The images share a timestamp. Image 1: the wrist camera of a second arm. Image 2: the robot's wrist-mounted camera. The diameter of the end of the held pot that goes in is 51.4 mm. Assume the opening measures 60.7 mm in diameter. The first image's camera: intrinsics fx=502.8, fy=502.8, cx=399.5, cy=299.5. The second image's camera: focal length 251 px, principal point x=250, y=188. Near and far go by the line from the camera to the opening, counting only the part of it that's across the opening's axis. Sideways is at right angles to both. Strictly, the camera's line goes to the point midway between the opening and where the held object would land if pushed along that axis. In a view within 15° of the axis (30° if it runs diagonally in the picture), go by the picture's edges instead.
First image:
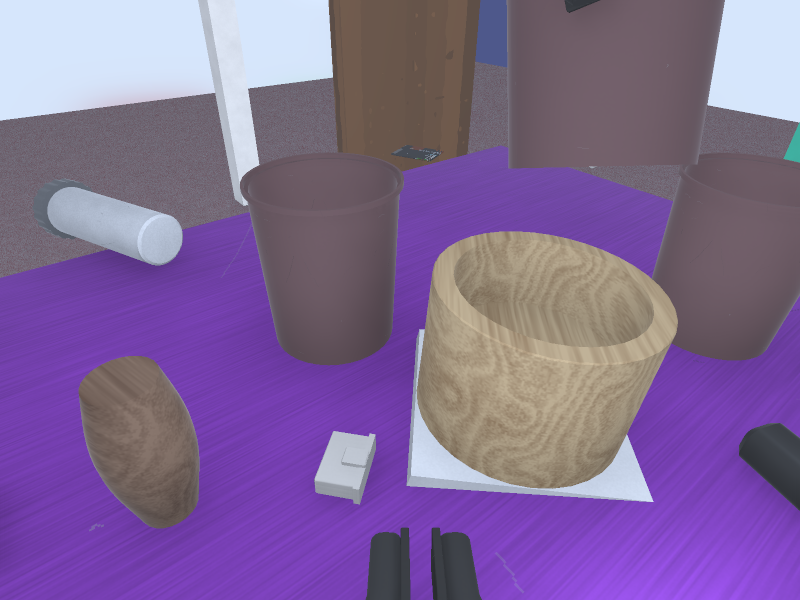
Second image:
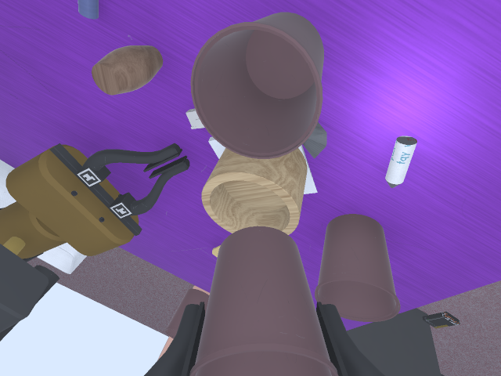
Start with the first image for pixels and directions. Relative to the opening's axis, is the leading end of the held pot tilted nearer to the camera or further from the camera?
Nearer
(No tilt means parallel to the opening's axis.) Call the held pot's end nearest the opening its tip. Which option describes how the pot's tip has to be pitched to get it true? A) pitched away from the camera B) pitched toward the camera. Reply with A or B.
A
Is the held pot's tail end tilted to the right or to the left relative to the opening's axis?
Left
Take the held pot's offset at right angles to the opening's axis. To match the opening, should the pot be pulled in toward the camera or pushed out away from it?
Pulled in
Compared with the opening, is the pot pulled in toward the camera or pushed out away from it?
Pushed out
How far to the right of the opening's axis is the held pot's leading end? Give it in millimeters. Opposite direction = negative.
+3.1
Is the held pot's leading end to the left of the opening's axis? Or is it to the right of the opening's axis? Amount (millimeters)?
Right, 3.1 mm
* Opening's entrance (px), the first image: x=550, y=284
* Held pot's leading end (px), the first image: x=597, y=166
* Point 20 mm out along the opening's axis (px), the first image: x=567, y=226
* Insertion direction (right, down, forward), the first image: [-0.08, 0.82, 0.56]
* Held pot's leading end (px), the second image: x=258, y=257
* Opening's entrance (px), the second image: x=248, y=211
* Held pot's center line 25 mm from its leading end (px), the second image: x=259, y=291
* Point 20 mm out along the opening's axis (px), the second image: x=240, y=233
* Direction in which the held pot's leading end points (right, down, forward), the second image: [0.00, -0.52, 0.86]
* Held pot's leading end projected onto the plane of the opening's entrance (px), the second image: x=269, y=216
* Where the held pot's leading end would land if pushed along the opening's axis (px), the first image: x=567, y=265
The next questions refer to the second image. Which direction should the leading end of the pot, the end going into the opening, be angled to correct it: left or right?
right
